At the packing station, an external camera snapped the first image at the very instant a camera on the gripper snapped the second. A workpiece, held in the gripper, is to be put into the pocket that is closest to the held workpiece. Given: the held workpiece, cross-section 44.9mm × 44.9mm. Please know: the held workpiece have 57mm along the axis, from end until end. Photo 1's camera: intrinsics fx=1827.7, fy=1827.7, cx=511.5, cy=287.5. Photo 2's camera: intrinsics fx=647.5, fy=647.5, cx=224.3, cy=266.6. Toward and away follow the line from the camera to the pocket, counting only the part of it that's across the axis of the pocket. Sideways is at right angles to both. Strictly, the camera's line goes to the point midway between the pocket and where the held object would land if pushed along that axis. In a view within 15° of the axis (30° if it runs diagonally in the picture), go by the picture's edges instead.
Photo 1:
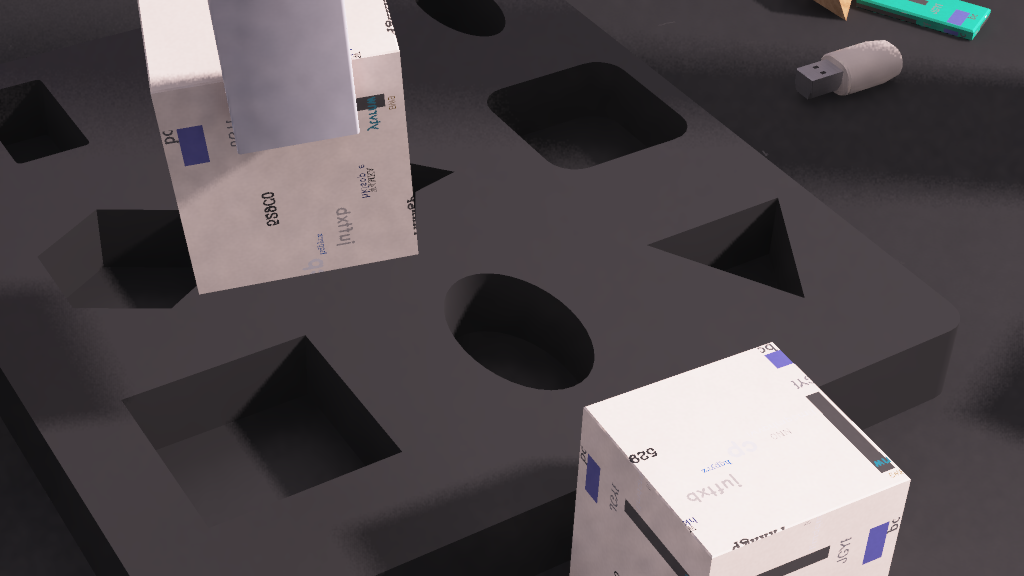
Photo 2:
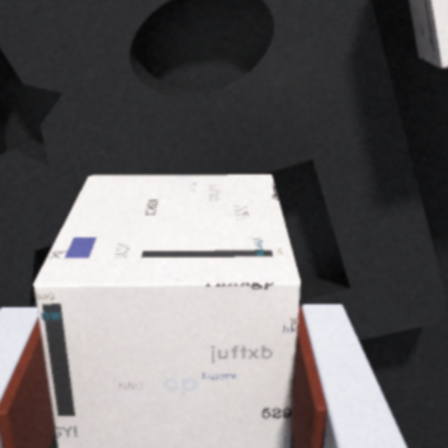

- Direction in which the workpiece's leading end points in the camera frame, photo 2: [-0.02, -0.45, 0.89]
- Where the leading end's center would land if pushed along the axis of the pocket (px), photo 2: [218, 208]
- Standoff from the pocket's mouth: 48.9 mm
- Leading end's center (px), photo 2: [183, 257]
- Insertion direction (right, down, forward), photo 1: [-0.04, 0.79, 0.62]

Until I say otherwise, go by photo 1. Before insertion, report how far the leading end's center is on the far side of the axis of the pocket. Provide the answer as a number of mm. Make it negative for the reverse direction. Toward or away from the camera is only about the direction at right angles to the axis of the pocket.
+17.3

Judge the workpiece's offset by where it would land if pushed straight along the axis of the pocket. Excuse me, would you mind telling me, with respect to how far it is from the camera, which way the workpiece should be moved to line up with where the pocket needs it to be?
Nearer the camera
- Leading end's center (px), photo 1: [293, 195]
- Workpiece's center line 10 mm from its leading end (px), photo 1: [288, 162]
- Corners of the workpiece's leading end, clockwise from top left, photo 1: [175, 138], [380, 103], [418, 255], [199, 295]
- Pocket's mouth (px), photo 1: [260, 425]
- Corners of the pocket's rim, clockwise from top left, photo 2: [180, 198], [312, 159], [350, 288], [224, 319]
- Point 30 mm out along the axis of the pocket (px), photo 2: [253, 275]

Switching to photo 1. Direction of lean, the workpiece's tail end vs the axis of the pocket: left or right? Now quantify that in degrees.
Left, 5°

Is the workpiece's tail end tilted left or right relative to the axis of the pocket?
Left

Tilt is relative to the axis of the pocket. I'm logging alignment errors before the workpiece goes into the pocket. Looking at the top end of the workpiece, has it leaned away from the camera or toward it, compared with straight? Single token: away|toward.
toward

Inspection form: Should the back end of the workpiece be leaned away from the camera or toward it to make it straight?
The back end should be leaned 12° away from the camera.
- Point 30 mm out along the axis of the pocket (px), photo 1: [253, 319]
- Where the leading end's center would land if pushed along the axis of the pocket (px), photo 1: [301, 371]
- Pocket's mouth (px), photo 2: [265, 243]
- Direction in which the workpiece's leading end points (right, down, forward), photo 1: [0.02, 0.63, 0.77]

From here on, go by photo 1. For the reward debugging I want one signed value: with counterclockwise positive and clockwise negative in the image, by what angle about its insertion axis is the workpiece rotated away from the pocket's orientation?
-19°

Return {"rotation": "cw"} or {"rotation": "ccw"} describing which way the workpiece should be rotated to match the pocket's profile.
{"rotation": "ccw"}
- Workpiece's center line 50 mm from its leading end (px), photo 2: [173, 369]

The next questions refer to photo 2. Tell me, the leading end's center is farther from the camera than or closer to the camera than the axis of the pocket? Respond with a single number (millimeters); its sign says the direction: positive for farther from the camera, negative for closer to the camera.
-3.0

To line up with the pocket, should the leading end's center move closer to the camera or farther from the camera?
Farther
